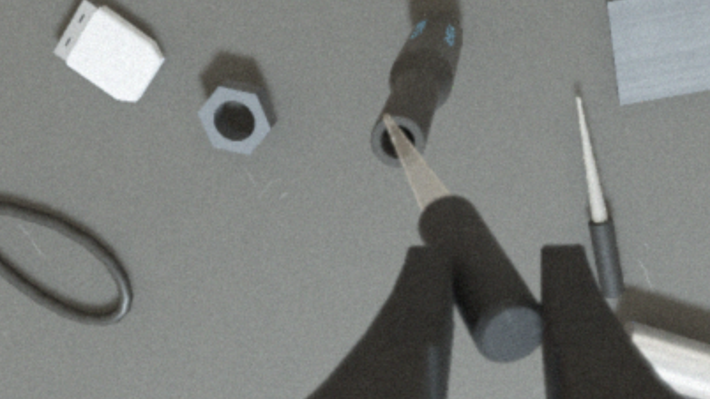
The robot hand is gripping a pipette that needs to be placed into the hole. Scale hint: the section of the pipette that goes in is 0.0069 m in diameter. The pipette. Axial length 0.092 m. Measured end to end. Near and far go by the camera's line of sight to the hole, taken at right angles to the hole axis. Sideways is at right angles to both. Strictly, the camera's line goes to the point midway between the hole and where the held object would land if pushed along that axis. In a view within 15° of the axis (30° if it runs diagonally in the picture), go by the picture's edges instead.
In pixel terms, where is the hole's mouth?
(397, 142)
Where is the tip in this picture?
(385, 116)
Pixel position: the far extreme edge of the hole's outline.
(391, 157)
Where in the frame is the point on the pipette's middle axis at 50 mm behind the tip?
(440, 210)
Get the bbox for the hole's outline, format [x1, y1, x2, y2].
[380, 124, 415, 158]
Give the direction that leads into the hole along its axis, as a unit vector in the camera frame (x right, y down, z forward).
[0.00, -0.42, 0.91]
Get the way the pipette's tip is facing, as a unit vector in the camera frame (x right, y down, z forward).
[-0.31, -0.49, 0.82]
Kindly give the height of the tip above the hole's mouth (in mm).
16 mm
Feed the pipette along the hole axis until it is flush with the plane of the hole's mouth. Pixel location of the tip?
(393, 99)
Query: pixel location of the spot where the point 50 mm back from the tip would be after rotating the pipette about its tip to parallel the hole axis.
(352, 188)
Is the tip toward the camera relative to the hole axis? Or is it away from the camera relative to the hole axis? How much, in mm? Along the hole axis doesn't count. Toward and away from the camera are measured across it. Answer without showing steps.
toward, 9 mm
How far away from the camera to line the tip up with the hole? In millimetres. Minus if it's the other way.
9
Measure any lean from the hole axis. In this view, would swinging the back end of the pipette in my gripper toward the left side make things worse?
No
